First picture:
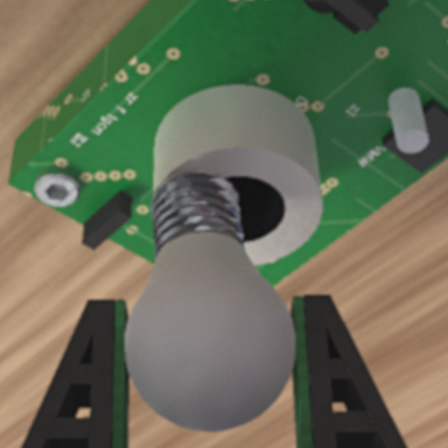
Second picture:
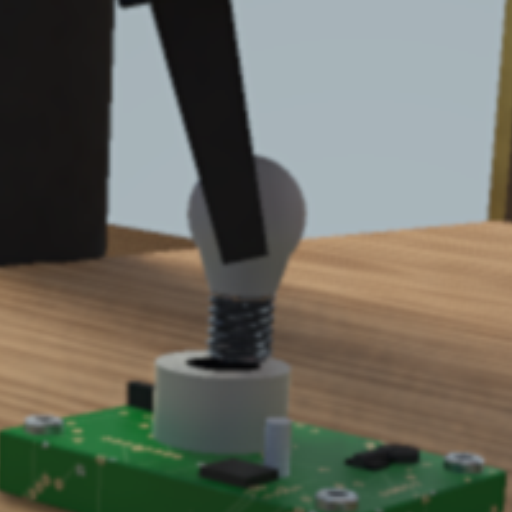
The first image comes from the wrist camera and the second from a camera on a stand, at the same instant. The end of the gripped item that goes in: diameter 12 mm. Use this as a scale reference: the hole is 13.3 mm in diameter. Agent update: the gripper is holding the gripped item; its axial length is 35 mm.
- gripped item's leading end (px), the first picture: (193, 199)
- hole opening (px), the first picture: (237, 210)
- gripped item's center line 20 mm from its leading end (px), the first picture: (206, 312)
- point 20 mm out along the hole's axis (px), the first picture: (243, 323)
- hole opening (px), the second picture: (223, 364)
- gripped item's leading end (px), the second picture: (239, 355)
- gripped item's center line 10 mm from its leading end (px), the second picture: (242, 299)
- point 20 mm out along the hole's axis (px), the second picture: (229, 249)
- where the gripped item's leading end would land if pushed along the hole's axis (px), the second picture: (239, 358)
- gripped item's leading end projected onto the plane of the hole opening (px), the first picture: (193, 196)
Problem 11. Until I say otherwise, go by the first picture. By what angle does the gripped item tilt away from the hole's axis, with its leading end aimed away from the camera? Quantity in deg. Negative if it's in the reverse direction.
0
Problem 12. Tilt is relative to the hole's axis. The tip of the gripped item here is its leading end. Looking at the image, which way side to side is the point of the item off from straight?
Left
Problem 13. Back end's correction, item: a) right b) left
b
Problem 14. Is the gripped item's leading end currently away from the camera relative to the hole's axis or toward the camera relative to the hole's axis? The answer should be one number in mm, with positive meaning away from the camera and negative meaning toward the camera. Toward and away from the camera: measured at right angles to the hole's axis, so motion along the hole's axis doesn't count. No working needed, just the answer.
-3.0
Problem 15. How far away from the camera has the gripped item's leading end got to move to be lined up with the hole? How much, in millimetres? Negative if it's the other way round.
3.0
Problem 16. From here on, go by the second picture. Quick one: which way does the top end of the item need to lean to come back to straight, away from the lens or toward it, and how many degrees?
Away from the lens, 4°
